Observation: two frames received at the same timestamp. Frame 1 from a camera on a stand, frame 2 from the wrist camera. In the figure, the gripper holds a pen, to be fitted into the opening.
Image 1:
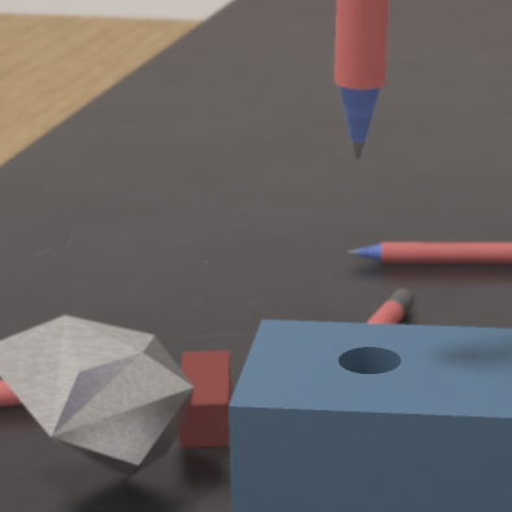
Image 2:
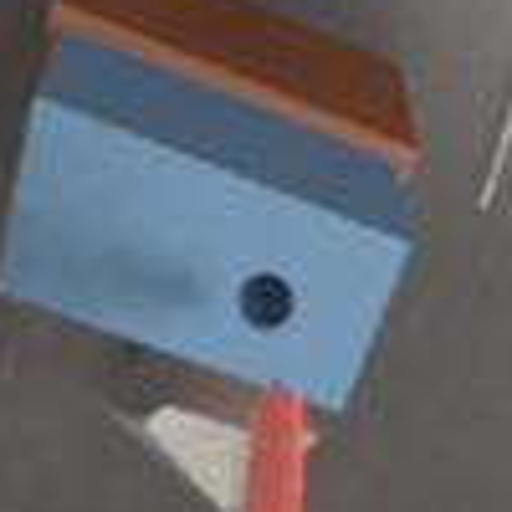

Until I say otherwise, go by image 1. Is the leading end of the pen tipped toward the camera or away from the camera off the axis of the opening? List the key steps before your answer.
Leading end at [357, 158]
20 mm back along its center line: [361, 48]
If it were straight, that would be at [357, 46]
The difference has a component of 2.1 px toward the camera
At about 1.32 px/mm, that's 2.1 / 1.32 = 1.6 mm
Its back end leans asin(1.6 / 20) = 5° that way, so its leading end points away from the camera
=> Away

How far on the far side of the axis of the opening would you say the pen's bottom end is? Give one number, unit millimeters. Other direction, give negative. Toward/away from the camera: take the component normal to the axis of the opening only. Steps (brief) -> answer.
Image 1: leading end at [357, 158], opening at [369, 360]
Image 2: leading end at [278, 380], opening at [265, 301]
Let g be the gap along the axis, d the offset away from image 1's camera, and s the offset to the right in image 1
s ≈ -2.2 mm
In image 1 it looks 34.6 mm out along the axis: 0.9 g + 0.43 d = 34.6
In image 2 it looks 12.7 mm out along the axis: 0.38 g + 0.9 d - 0.2 s = 12.7
Solving: g = 40.0 mm, d = -3.3 mm
=> -3.3

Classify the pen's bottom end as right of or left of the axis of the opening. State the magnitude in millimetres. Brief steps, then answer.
Leading end at [357, 158], opening at [369, 360]
Gap along the axis ≈ 39.7 mm
Pushed straight in, it lands at [357, 367]
Its miss has a component of 11.9 px left
Scale that way ≈ 5.5 px/mm
Offset = 11.9 / 5.5 = 2.2 mm
=> Left, 2.2 mm
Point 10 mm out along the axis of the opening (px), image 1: [369, 309]
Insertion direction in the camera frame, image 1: [0.00, 0.96, 0.28]
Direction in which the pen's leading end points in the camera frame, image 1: [-0.03, 0.94, 0.35]
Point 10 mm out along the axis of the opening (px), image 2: [265, 323]
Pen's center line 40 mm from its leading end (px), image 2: [273, 476]
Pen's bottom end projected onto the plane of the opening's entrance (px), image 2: [280, 289]
